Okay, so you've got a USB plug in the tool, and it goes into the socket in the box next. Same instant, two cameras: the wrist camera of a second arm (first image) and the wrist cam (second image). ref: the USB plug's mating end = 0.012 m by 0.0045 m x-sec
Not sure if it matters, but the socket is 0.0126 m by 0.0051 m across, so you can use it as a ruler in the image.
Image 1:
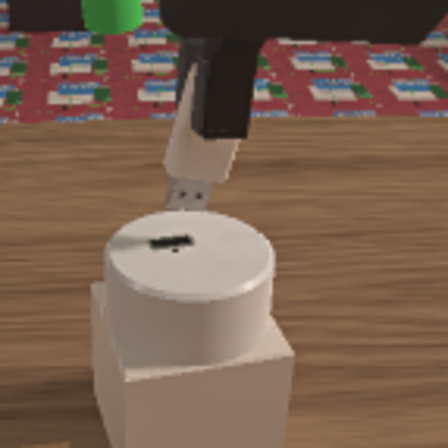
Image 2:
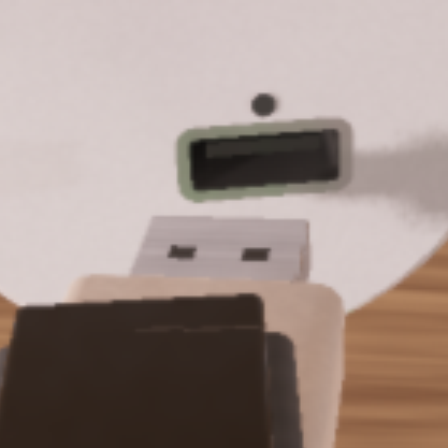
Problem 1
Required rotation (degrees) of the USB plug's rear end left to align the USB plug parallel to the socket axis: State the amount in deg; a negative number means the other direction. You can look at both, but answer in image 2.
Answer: -12

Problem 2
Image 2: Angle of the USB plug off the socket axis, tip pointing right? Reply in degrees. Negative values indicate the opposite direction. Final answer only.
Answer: 12

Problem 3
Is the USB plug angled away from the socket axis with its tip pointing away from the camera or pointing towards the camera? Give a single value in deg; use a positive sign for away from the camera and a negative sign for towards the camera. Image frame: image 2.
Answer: 7

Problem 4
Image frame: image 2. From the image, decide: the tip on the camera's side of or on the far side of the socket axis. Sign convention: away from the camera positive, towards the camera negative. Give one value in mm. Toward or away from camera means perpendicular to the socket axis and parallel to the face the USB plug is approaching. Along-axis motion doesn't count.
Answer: -0.7

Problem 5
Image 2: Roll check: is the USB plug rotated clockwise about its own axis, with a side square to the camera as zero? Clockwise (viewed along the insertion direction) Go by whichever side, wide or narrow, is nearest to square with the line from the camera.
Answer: no

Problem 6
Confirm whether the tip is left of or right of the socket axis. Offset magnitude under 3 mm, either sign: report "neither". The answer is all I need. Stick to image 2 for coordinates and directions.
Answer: left

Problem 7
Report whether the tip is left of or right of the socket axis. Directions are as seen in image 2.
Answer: left
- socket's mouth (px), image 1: (171, 242)
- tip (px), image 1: (184, 207)
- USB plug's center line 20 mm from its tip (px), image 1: (201, 149)
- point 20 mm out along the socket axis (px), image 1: (172, 184)
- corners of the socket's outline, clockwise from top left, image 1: (149, 240), (188, 235), (192, 243), (153, 248)
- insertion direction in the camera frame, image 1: [0.02, 0.85, 0.52]
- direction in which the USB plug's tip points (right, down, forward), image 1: [-0.22, 0.81, 0.55]
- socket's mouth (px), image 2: (265, 160)
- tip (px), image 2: (231, 241)
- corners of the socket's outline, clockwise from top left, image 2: (187, 140), (340, 128), (340, 180), (191, 191)
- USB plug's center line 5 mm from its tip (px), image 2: (221, 275)
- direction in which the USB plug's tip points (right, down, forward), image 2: [0.16, -0.61, 0.78]
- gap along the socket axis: 11.9 mm
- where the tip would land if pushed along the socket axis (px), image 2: (218, 161)
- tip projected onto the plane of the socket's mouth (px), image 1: (183, 241)

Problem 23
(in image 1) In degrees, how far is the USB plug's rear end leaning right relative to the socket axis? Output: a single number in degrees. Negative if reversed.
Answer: 14
